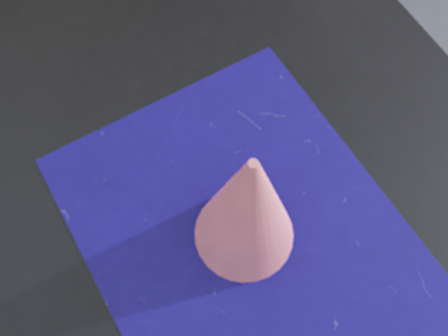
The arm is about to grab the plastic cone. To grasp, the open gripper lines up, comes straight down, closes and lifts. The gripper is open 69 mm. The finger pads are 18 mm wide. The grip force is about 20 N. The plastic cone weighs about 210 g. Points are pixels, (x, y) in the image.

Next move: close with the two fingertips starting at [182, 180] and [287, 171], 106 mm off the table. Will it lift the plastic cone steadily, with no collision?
Yes
